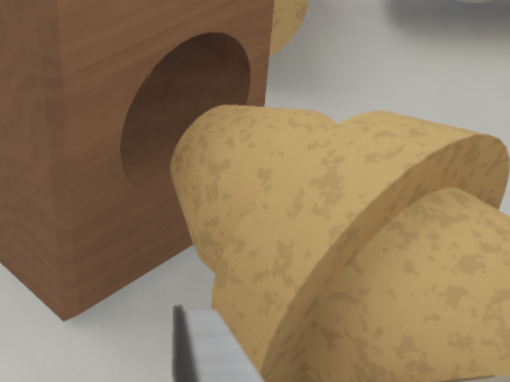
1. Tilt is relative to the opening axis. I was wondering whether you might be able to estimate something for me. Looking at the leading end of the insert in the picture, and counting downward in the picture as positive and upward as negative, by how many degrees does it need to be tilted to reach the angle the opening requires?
+5°
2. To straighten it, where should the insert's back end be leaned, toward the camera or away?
It should be leaned toward the camera.
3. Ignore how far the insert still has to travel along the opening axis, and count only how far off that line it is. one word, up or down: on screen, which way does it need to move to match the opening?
up
